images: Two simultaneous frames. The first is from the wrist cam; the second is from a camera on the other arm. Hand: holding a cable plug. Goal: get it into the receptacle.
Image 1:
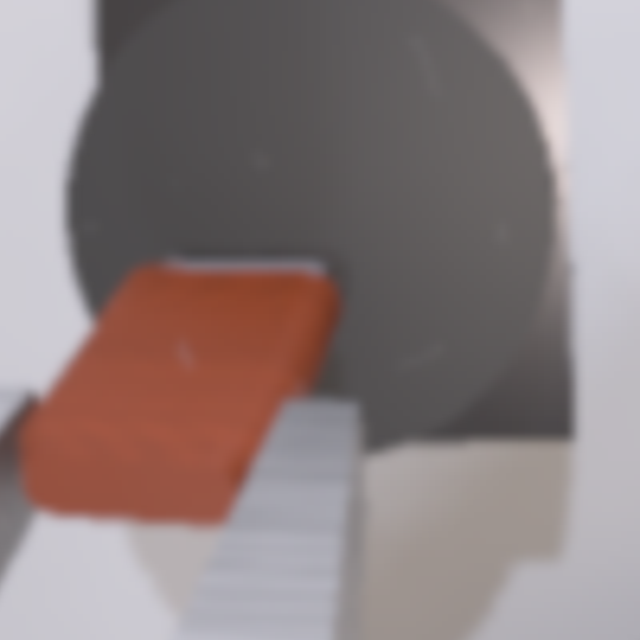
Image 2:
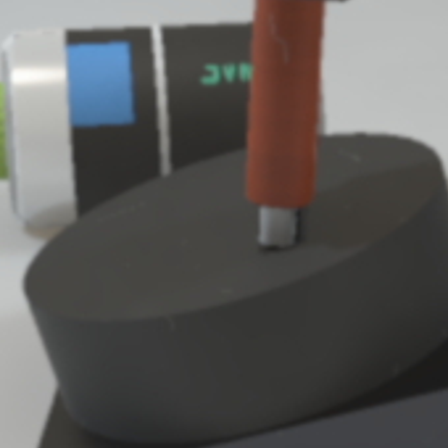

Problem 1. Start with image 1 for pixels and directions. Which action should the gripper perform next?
Swing the cable plug's tail end 19° toward the top of the picture, pivoting on its tip. Shift the cable plug 1 mm to the right. Then slide it straight in.
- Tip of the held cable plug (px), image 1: (244, 278)
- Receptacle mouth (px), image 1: (257, 279)
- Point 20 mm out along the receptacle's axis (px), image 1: (218, 296)
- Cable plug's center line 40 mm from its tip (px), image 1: (149, 450)
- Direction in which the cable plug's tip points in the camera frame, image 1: [0.00, -0.28, 0.96]
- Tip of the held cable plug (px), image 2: (280, 217)
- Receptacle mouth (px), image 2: (283, 220)
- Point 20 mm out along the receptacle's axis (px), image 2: (241, 79)
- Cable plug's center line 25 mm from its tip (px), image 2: (289, 34)
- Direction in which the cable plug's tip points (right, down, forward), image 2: [-0.06, 0.90, 0.43]
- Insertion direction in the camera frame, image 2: [0.26, 0.89, 0.39]
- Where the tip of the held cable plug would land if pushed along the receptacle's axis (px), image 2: (282, 224)
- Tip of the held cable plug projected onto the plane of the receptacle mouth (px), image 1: (245, 277)
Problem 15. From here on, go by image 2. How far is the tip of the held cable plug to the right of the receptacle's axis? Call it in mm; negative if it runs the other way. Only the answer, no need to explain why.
0
